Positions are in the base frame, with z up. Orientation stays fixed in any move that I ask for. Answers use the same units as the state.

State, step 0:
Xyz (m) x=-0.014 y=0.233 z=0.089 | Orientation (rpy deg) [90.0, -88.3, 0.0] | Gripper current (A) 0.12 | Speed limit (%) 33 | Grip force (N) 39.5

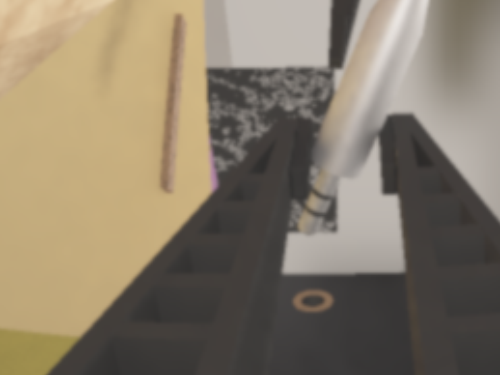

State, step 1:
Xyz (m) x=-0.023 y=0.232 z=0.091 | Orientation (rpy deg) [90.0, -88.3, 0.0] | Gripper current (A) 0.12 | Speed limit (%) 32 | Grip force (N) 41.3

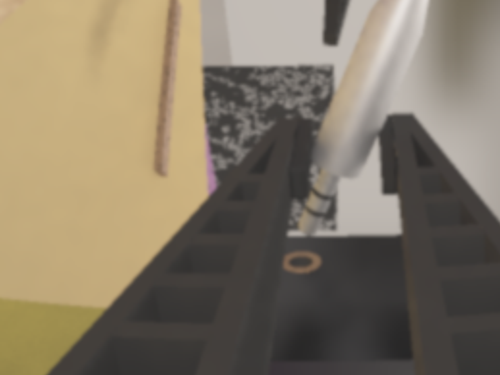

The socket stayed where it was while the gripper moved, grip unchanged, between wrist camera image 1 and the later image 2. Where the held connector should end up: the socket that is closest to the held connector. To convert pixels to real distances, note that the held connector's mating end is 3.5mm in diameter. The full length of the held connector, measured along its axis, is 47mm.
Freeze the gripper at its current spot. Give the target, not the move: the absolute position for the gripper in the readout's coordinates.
x=-0.023 y=0.232 z=0.091
